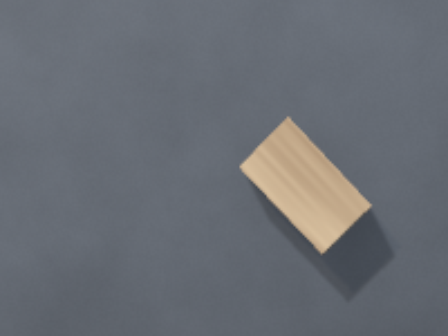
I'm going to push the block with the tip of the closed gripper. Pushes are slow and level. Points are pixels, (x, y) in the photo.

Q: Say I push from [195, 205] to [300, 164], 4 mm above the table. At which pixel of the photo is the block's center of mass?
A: [306, 188]

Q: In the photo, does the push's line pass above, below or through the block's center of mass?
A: Above it

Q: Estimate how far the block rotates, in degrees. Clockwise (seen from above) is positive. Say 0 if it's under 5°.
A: 47
